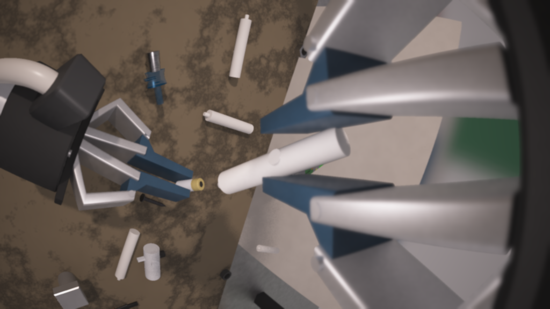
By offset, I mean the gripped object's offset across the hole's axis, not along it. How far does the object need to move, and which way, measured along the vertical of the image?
2.1 mm toward the top

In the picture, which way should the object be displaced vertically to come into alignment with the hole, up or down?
Up

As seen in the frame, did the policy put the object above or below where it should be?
Below

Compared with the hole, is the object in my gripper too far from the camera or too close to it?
It's too close to the camera.

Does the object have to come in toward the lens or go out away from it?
out

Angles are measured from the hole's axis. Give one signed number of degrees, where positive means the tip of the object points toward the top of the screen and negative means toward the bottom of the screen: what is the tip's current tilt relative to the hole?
-9

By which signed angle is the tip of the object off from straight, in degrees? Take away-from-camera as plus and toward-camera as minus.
+20°

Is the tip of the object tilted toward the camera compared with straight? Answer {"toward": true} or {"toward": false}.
{"toward": false}

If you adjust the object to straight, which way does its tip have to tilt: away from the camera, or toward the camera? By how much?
Toward the camera, 20 degrees
